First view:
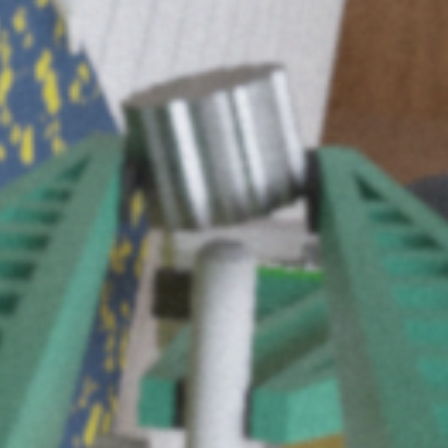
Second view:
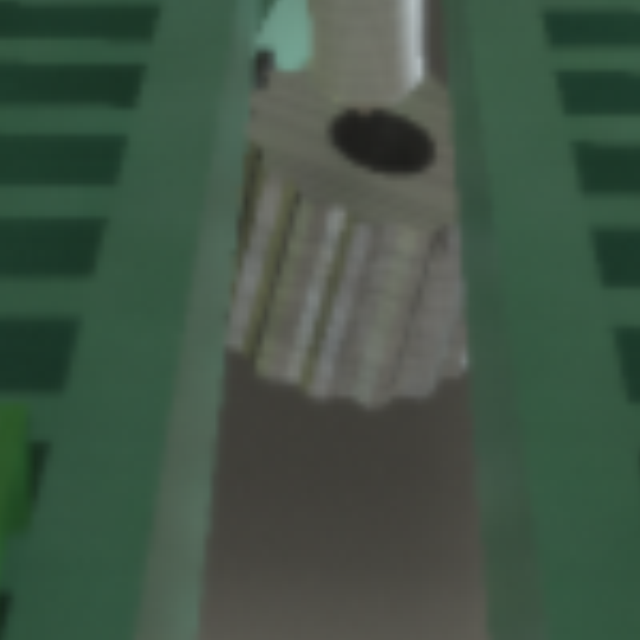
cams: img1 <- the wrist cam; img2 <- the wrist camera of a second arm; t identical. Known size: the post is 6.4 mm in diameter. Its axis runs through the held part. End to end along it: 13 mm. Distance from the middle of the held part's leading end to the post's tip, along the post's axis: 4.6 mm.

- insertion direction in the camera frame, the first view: [-0.05, 0.97, 0.22]
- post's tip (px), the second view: (367, 93)

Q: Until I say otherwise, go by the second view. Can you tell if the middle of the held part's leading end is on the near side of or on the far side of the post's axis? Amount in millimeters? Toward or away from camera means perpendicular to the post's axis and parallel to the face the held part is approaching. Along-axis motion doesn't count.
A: far side, 2.2 mm
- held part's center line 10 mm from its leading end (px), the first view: (208, 113)
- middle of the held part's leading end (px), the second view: (382, 141)
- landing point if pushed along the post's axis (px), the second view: (379, 74)
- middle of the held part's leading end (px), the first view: (229, 206)
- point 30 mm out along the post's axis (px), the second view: (387, 509)

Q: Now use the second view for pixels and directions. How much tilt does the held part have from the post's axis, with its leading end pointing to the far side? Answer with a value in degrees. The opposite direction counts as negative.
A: -4

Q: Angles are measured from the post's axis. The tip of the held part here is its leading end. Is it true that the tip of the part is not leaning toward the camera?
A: No
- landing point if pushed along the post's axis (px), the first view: (226, 249)

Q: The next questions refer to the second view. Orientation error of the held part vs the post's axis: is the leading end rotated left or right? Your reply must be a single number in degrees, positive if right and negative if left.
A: 15
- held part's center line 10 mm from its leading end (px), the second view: (345, 271)
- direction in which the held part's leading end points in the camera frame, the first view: [0.22, 0.96, 0.20]
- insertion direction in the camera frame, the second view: [-0.05, -0.91, -0.40]
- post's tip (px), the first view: (226, 243)
